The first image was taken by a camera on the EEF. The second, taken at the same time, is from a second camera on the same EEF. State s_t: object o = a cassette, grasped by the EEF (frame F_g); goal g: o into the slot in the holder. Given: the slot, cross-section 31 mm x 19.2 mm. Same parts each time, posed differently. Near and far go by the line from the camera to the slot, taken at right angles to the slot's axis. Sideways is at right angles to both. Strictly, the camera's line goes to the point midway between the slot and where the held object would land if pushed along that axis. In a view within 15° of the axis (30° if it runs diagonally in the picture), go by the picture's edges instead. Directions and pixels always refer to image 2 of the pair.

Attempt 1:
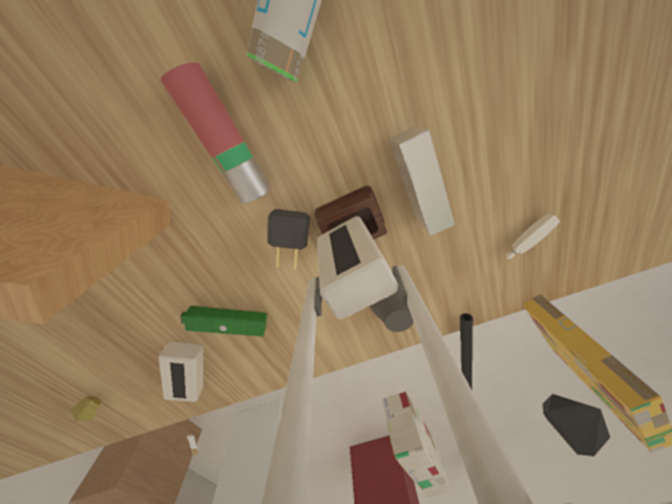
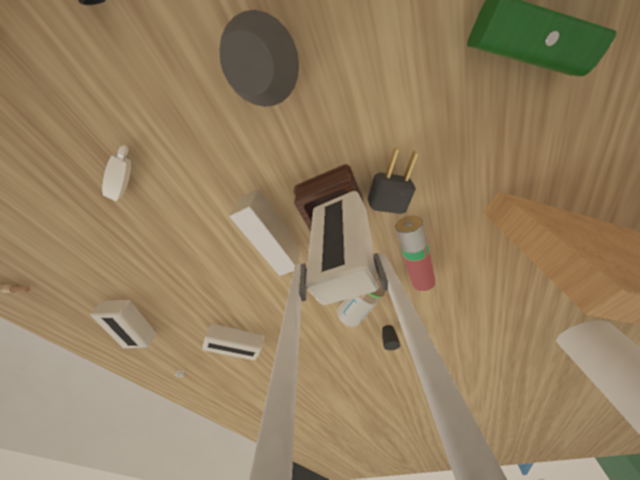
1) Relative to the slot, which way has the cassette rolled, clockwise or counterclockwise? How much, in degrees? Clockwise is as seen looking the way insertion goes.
Counterclockwise, 3.8 degrees
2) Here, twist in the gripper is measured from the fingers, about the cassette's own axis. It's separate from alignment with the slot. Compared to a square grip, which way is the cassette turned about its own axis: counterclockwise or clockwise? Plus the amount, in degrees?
Counterclockwise, 19.9 degrees
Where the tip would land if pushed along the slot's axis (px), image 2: (339, 203)

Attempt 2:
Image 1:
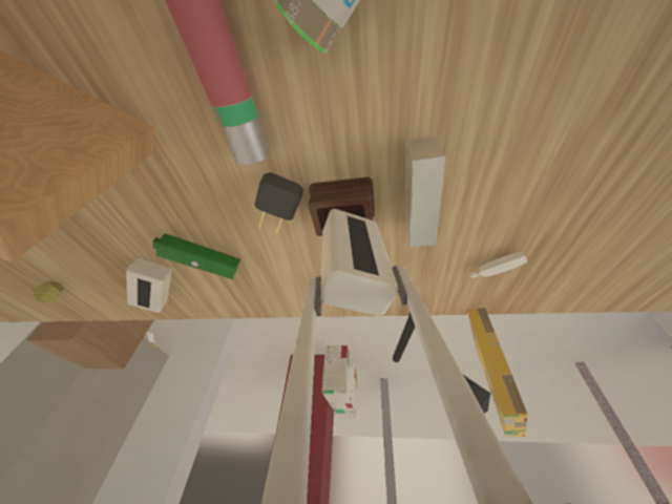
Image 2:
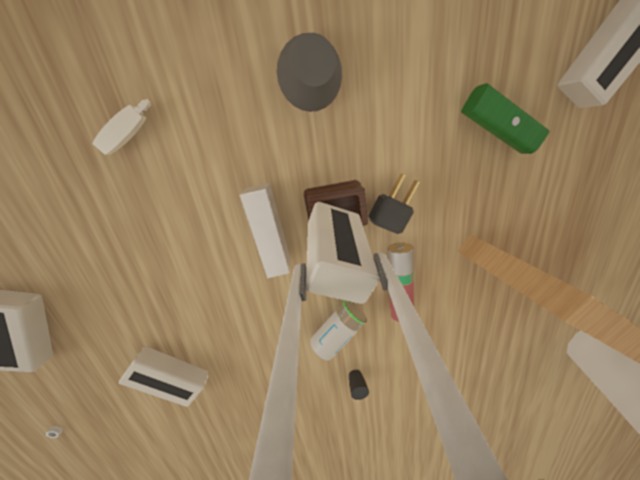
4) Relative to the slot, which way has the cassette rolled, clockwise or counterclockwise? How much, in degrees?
Clockwise, 27.9 degrees
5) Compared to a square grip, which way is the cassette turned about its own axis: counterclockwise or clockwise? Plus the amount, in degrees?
Clockwise, 27.9 degrees
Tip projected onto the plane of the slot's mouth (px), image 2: (331, 214)

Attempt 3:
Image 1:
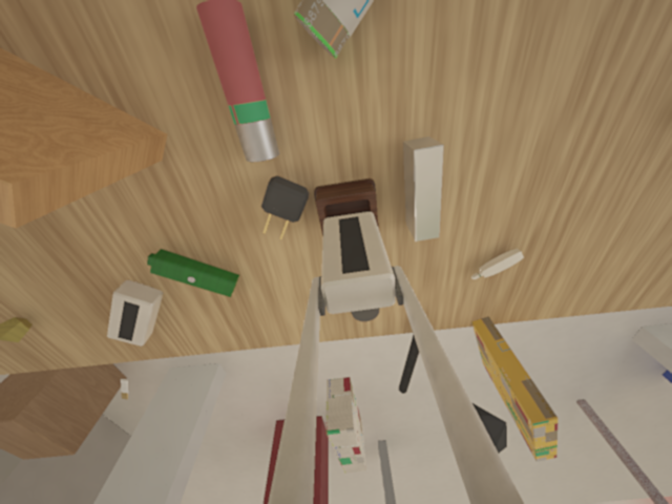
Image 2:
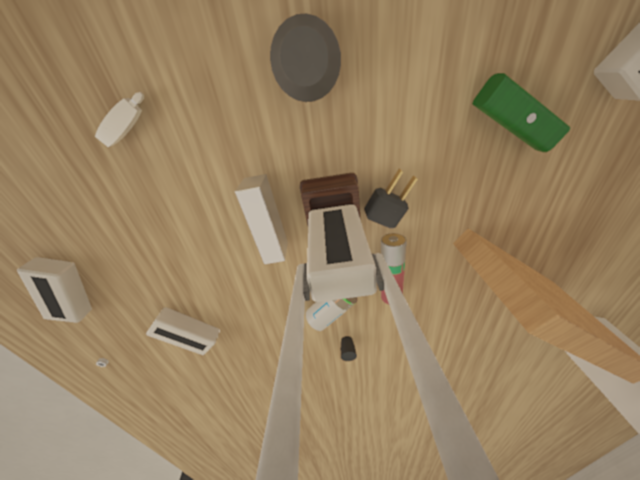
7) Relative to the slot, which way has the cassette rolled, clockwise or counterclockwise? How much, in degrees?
0.0 degrees
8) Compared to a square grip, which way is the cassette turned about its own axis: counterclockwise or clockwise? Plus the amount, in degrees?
0.0 degrees
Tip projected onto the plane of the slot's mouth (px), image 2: (331, 207)

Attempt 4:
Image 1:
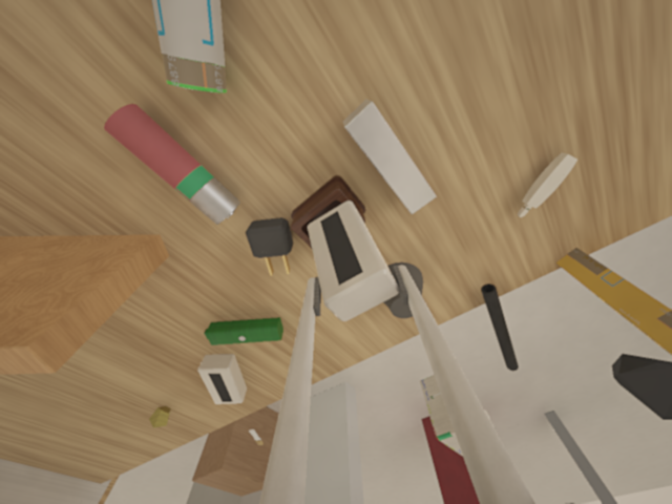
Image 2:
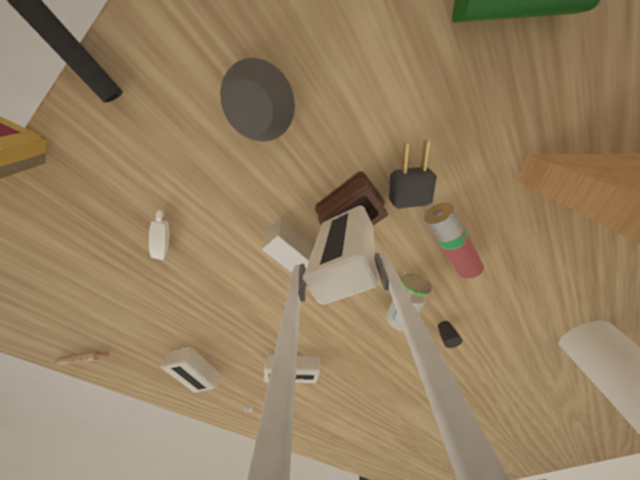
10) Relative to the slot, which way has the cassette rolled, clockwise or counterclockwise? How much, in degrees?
Clockwise, 9.6 degrees
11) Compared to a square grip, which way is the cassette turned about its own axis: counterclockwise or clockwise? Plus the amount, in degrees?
Counterclockwise, 20.5 degrees
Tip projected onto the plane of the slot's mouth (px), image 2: (346, 222)

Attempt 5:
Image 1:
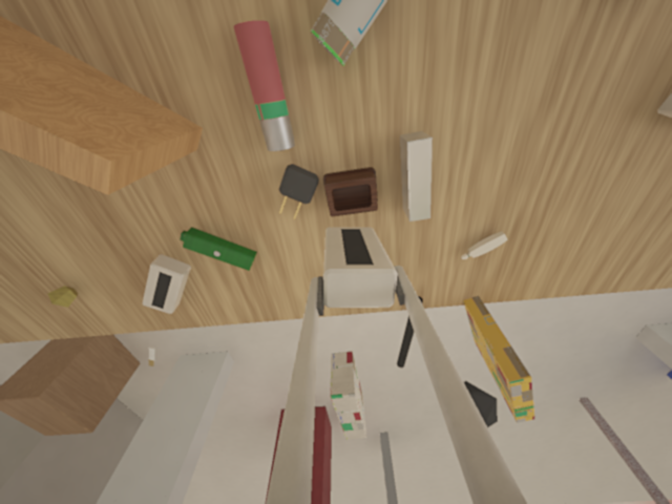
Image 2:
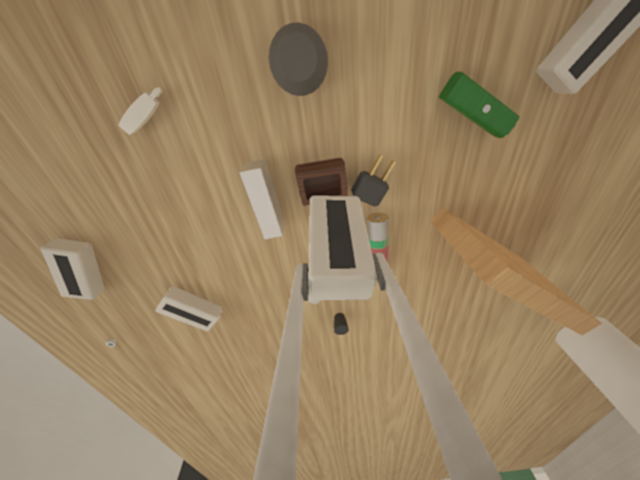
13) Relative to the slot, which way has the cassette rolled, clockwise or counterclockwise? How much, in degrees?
Clockwise, 9.7 degrees
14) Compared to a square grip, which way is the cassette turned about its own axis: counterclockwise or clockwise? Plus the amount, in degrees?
Clockwise, 9.7 degrees
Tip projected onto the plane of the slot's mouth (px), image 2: (327, 179)
